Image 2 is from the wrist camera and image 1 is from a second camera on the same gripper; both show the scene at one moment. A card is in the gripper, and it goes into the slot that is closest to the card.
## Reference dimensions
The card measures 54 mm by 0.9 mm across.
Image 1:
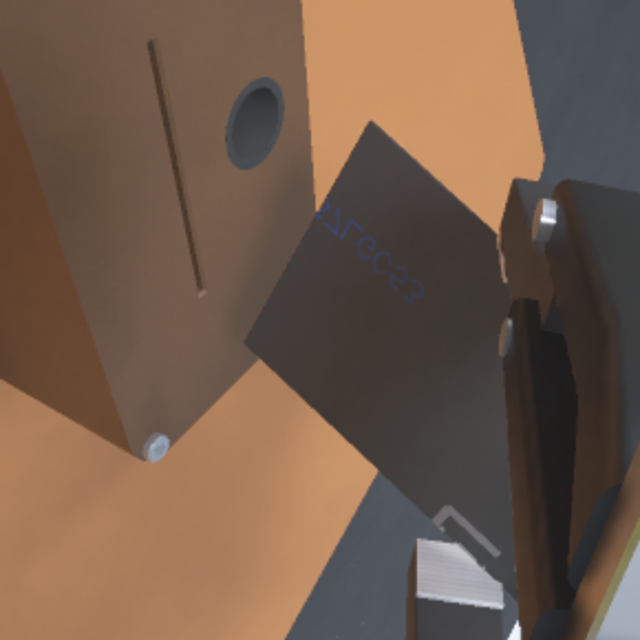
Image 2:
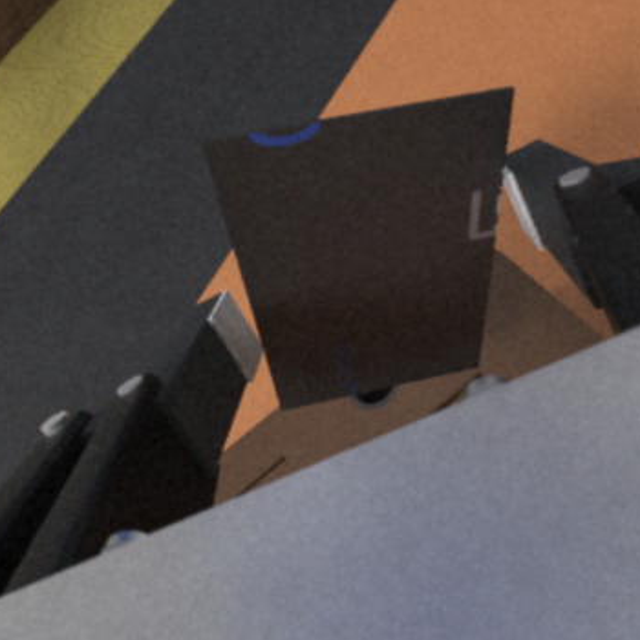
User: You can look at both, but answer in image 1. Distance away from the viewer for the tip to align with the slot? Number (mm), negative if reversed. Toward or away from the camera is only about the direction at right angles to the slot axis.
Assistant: -2
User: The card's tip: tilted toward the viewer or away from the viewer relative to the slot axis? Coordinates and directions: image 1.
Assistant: toward
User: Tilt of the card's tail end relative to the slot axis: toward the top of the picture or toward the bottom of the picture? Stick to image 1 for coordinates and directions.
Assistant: down
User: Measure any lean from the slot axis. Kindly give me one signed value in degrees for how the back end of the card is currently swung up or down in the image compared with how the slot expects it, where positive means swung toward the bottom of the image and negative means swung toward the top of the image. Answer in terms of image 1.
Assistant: +18°
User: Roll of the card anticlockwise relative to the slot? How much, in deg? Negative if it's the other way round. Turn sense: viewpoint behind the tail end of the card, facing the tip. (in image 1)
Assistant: -19
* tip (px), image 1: [300, 242]
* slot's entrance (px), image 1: [181, 183]
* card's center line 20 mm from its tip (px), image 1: [382, 318]
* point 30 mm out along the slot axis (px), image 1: [315, 244]
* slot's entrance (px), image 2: [410, 432]
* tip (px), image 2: [381, 388]
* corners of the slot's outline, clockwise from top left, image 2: [340, 488], [477, 373], [480, 376], [342, 492]
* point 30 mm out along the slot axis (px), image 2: [371, 390]
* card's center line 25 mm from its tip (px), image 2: [377, 331]
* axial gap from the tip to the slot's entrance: 26 mm
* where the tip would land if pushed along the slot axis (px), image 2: [414, 424]
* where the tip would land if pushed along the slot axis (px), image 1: [187, 190]
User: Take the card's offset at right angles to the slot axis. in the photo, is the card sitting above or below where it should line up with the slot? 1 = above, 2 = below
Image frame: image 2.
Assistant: 1
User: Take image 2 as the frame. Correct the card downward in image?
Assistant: Yes
